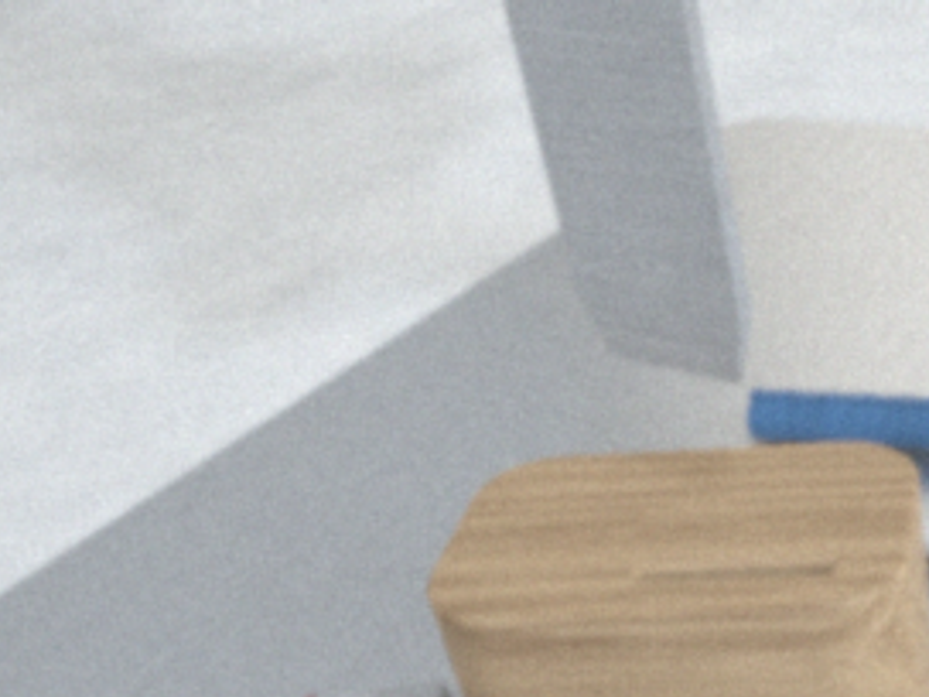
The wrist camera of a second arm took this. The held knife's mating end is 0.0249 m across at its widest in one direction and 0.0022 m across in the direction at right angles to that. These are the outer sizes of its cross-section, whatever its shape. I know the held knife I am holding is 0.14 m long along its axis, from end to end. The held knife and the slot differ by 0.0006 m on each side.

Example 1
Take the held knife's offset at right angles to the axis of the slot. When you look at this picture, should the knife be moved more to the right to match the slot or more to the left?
right
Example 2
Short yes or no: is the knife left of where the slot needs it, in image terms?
Yes
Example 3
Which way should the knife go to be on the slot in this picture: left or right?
right
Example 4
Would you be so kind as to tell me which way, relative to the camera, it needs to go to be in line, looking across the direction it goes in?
Away from the camera
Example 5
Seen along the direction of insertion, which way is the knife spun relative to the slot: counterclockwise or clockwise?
It's spun clockwise.
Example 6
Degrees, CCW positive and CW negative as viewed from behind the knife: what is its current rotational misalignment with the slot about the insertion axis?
-31°
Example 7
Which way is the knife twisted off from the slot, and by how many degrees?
Clockwise, 31°
